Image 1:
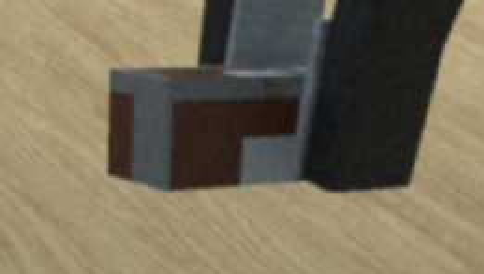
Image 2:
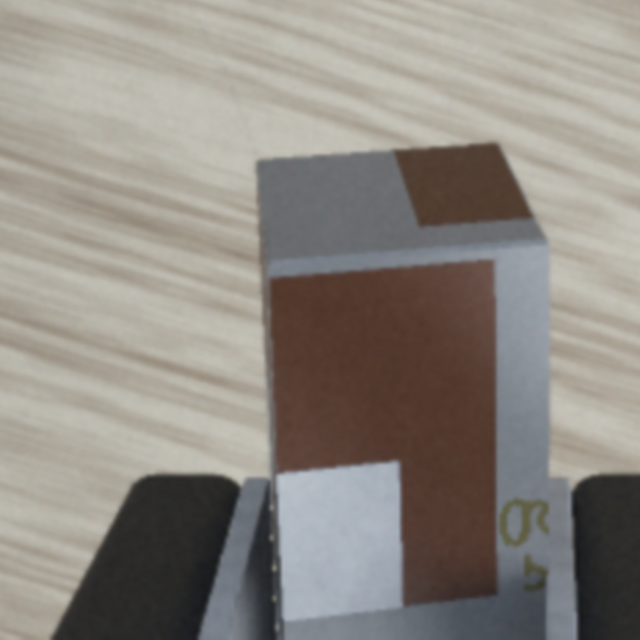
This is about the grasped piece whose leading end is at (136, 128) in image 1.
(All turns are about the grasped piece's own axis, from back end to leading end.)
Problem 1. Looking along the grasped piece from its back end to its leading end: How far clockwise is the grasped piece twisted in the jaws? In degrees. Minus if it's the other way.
11
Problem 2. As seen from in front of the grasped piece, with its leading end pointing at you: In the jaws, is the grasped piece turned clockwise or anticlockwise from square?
Anticlockwise
